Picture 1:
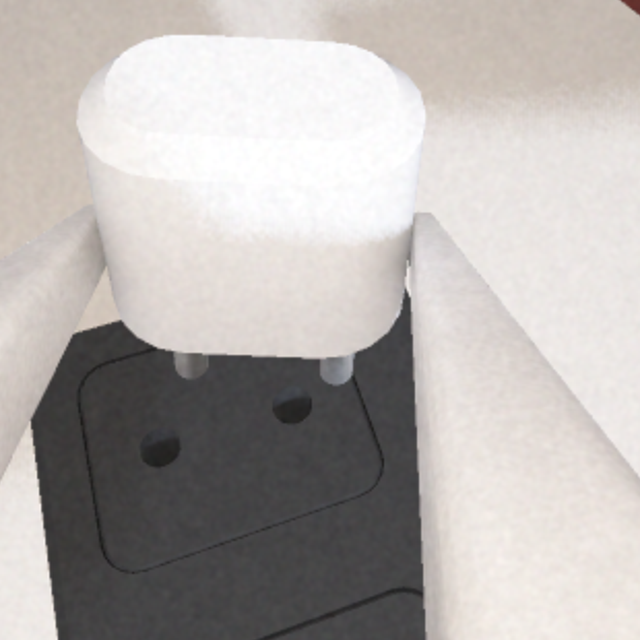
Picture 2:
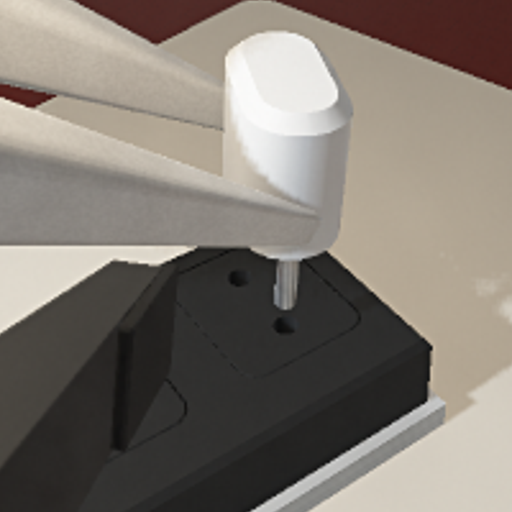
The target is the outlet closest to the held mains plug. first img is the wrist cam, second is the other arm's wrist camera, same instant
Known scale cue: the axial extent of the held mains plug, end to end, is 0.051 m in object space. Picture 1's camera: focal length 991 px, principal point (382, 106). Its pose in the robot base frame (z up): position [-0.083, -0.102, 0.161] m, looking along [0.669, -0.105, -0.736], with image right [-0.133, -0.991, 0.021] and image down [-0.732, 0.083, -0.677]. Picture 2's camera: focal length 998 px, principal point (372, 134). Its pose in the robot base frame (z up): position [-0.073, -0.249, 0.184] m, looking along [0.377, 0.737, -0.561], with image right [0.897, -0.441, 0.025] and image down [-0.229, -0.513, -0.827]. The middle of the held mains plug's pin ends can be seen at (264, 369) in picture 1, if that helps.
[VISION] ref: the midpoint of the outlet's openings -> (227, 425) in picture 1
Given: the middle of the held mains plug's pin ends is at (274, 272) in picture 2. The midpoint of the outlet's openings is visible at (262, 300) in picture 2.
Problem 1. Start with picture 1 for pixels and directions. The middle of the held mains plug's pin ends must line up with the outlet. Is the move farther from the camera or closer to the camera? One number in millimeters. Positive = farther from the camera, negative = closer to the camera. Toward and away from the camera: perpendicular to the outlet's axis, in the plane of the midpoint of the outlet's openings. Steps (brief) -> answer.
Picture 1: tip at (264, 369), outlet at (227, 425)
Picture 2: tip at (274, 272), outlet at (262, 300)
Let g be the gap along the axis, d the offset away from picture 1's camera, and s the offset to the right in picture 1
s ≈ 6.2 mm
In picture 1 it looks 5.7 mm out along the axis: 0.43 g + 0.9 d - 0.04 s = 5.7
In picture 2 it looks 5.8 mm out along the axis: 0.73 g + 0.3 d - 0.62 s = 5.8
Solving: g = 13.1 mm, d = 0.4 mm
So: -0.4
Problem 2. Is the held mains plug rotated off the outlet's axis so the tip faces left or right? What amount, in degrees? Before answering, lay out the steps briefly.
Tip at (264, 369)
50 mm back along its center line: (253, 91)
If it were straight, that would be at (229, 117)
The difference has a component of 28.5 px right
At about 10.4 px/mm, that's 28.5 / 10.4 = 2.7 mm
Its tail end leans asin(2.7 / 50) = 3° that way, so its tip points left
So: Left, 3°
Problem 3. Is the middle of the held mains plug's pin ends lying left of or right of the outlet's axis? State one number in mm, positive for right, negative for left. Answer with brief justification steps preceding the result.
Tip at (264, 369), outlet at (227, 425)
Gap along the axis ≈ 13.2 mm
Pushed straight in, it lands at (270, 414)
Its miss has a component of 44.6 px right
Scale that way ≈ 7.18 px/mm
Offset = 44.6 / 7.18 = 6.2 mm
So: 6.2
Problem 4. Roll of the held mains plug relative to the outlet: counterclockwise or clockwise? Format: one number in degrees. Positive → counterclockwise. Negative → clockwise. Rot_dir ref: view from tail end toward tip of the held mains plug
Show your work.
Across its tip, its midline runs from (176, 365) to (351, 373)
Matched to the outlet, that would run from (177, 393) to (347, 346)
So it's rolled about 20° clockwise
So: -20
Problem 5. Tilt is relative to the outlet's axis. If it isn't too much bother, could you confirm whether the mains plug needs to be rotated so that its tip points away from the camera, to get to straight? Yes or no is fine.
Yes
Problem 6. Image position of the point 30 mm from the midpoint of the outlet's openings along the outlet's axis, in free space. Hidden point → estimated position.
(203, 315)
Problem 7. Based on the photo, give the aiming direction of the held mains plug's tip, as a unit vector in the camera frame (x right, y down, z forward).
[-0.06, 0.73, 0.68]
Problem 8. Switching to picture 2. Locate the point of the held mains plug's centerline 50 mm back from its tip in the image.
(288, 73)
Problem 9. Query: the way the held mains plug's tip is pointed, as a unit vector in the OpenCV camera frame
[-0.11, 0.82, 0.57]
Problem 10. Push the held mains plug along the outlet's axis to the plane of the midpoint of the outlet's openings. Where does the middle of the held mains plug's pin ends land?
(276, 317)
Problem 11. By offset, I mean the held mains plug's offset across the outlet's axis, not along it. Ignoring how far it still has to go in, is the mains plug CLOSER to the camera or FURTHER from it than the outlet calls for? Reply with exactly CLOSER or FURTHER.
CLOSER
